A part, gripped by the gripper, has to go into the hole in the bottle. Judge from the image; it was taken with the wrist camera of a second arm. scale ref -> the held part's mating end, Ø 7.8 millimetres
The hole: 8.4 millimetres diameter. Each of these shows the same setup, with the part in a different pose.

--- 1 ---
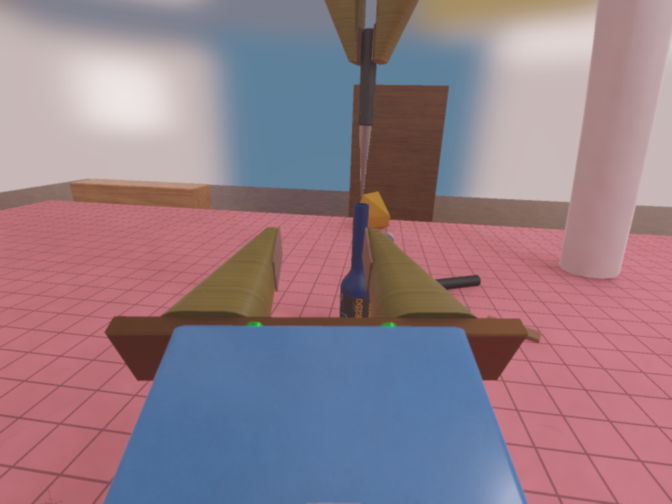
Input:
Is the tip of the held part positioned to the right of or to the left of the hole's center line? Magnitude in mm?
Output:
0.0 mm
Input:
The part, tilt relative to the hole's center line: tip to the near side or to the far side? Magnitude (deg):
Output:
0°

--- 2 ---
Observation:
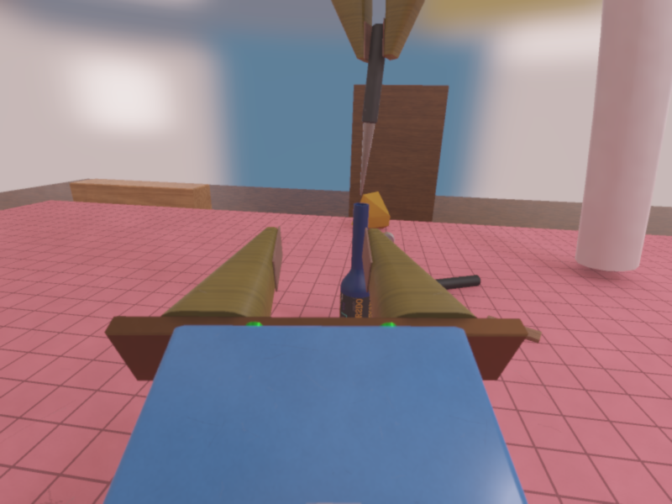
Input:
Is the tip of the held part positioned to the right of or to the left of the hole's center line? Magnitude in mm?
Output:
0.8 mm left
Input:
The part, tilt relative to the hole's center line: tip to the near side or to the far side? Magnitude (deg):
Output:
1° to the far side

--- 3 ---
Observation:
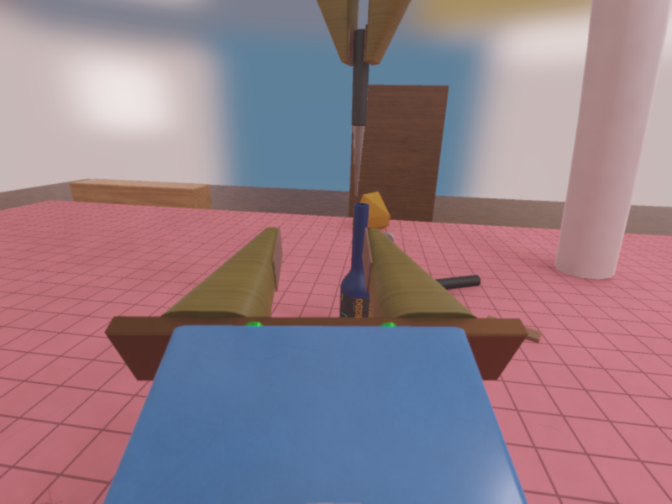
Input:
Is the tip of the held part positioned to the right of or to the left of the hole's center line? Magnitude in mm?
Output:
4.2 mm left
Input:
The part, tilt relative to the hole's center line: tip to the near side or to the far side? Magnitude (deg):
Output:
1° to the far side

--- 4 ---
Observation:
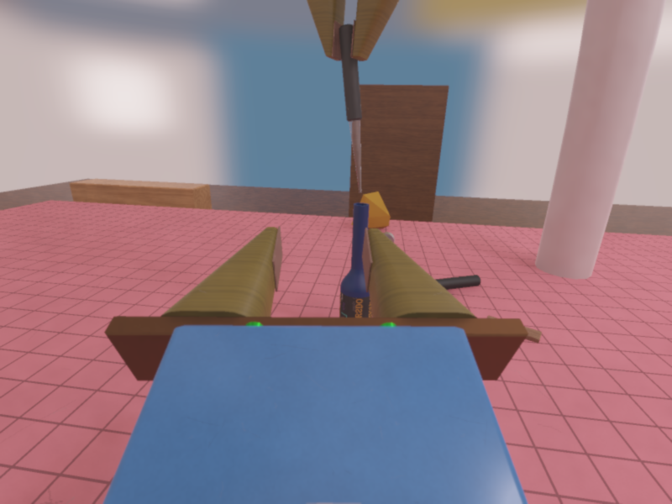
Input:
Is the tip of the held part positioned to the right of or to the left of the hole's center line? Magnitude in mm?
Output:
1.2 mm left
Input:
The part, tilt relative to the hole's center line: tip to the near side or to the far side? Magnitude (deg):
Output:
3° to the near side

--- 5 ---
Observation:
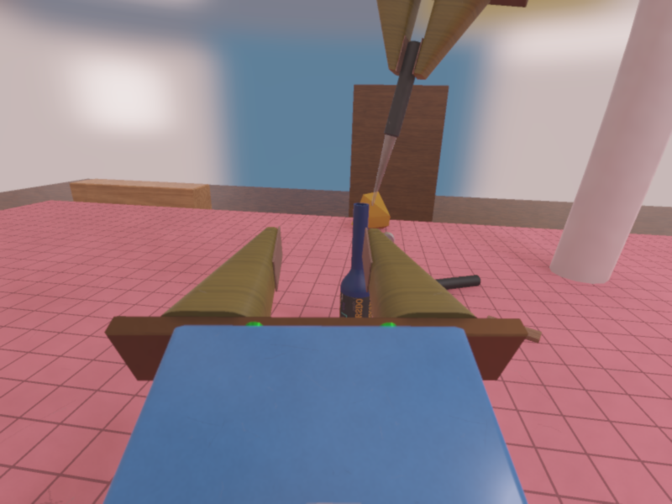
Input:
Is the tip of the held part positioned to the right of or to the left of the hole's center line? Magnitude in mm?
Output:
7.8 mm right
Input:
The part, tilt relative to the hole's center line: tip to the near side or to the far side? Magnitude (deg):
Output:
1° to the near side

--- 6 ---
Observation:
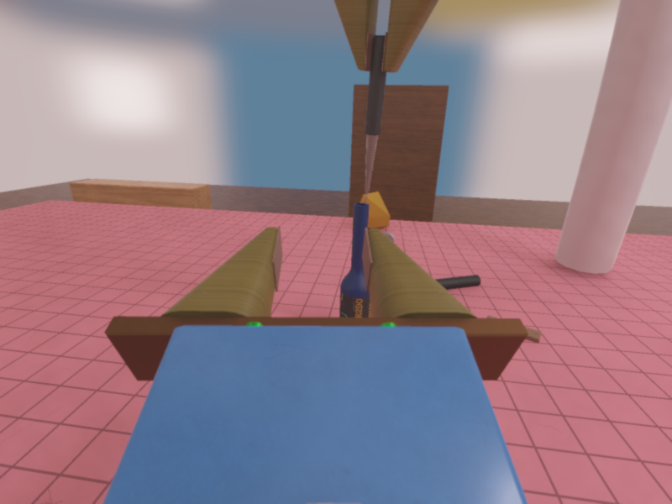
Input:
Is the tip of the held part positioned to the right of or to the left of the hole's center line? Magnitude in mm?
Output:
3.1 mm right
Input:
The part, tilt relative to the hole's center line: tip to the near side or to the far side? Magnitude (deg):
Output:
6° to the far side

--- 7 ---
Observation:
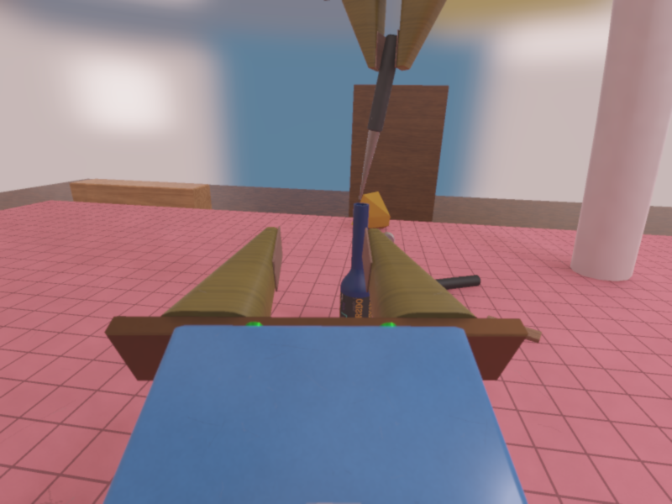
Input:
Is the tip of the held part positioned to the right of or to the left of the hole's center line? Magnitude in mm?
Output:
1.4 mm left
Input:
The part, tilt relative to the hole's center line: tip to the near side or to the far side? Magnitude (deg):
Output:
4° to the far side

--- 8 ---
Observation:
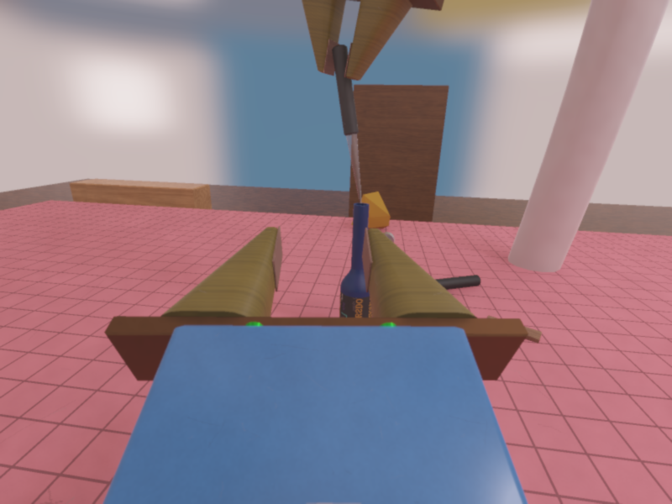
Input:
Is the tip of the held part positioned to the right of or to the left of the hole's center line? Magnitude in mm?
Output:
0.5 mm left
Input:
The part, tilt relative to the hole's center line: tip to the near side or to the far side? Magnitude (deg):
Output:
4° to the near side
